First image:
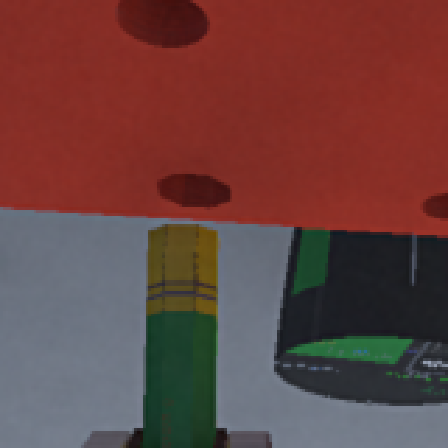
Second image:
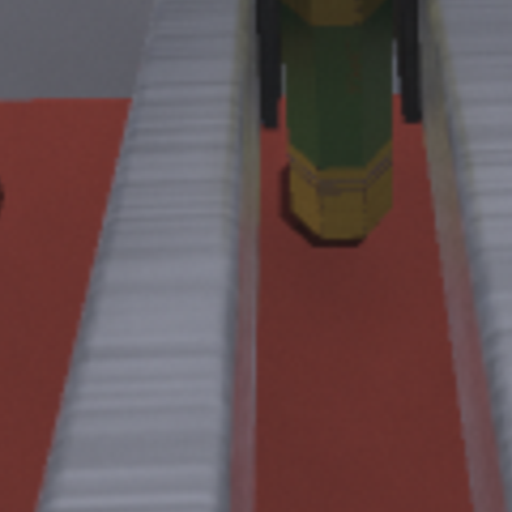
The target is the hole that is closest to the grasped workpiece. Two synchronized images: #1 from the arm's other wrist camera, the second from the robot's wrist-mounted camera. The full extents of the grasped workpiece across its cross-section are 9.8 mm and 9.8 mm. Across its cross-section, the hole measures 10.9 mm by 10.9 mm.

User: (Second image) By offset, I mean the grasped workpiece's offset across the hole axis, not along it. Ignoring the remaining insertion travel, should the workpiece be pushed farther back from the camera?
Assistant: Yes.
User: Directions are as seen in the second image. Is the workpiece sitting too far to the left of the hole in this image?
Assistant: No
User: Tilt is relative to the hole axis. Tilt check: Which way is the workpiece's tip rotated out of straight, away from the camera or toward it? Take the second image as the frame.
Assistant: The tip is rotated 5° toward the camera.
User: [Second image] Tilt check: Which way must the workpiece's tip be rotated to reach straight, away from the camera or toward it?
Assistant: The tip must be rotated 5° away from the camera.
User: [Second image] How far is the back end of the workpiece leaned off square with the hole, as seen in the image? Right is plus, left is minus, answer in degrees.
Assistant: -5°
